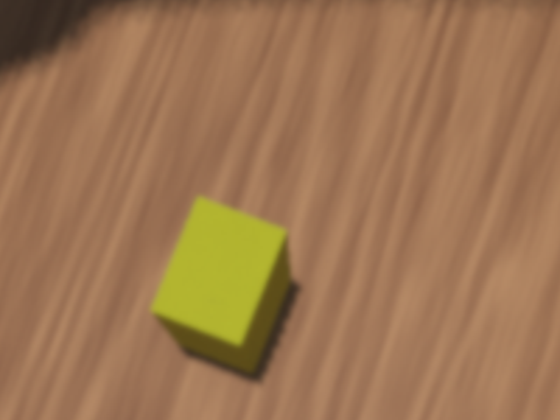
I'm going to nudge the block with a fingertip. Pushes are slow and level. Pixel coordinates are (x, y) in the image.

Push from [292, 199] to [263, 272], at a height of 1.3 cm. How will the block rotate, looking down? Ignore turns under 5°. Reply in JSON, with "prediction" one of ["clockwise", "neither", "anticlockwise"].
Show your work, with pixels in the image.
In the image, it goes mostly down.
The center of mass is at [227, 292]. Projected to the push's height, it's at [229, 297].
The push's line passes right of the center of mass.
Pushing down, right of the center of mass, turns it clockwise.
Answer: {"prediction": "clockwise"}
